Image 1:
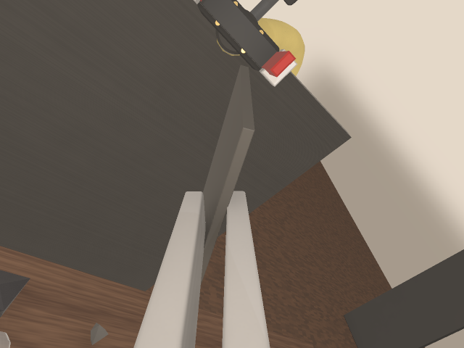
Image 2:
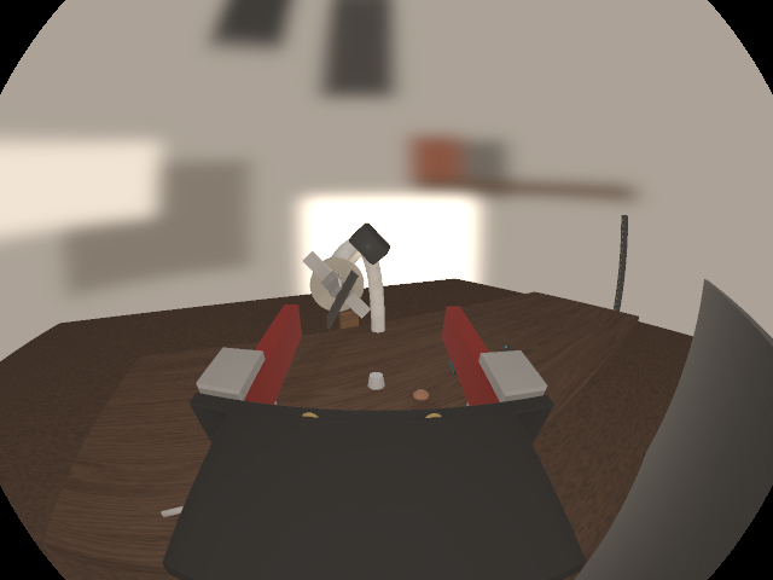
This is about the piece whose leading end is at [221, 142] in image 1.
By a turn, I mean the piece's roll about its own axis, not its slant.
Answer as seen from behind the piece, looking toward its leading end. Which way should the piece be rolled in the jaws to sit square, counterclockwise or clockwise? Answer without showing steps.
Counterclockwise
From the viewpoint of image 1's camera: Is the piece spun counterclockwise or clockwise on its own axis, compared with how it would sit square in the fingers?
Clockwise
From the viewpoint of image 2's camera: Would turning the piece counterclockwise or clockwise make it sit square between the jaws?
Clockwise
